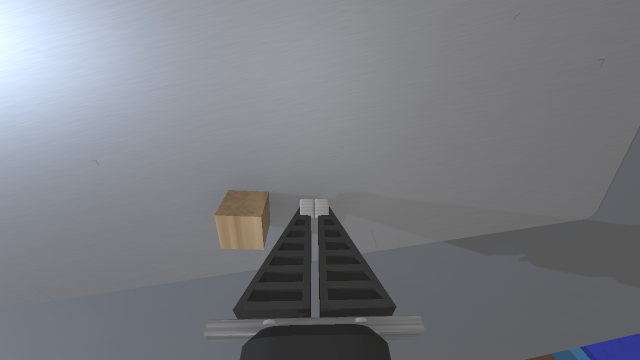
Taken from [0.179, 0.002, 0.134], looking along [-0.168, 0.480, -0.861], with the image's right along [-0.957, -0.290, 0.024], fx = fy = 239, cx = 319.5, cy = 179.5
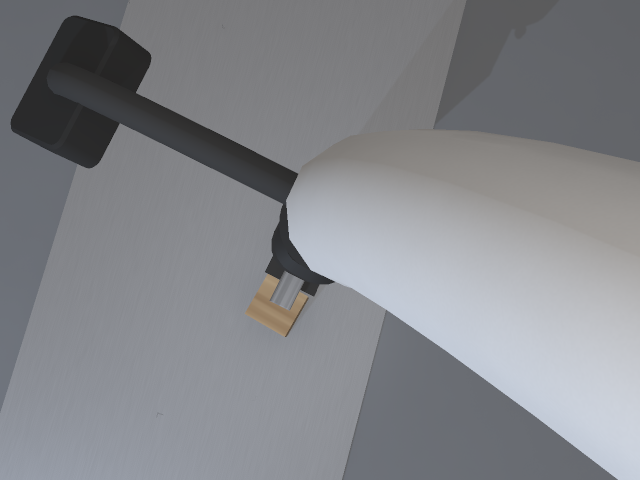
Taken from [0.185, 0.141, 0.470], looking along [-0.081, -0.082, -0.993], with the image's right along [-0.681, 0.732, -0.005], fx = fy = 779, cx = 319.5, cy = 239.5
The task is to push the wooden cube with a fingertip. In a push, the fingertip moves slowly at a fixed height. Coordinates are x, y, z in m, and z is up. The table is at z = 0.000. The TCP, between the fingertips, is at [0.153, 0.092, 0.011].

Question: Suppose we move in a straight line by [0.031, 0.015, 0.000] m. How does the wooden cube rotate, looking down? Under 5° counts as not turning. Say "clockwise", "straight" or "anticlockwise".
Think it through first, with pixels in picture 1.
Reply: The push goes from [314, 207] to [261, 215].
In picture 1, it goes mostly left.
The center of mass is at [245, 219].
The push's line passes through the center of mass.
Pushing left, through the center of mass, slides it with almost no turn.
Answer: straight

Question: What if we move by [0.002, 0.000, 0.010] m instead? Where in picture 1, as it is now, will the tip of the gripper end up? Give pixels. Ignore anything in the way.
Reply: [311, 216]

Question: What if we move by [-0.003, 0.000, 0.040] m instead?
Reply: [321, 257]
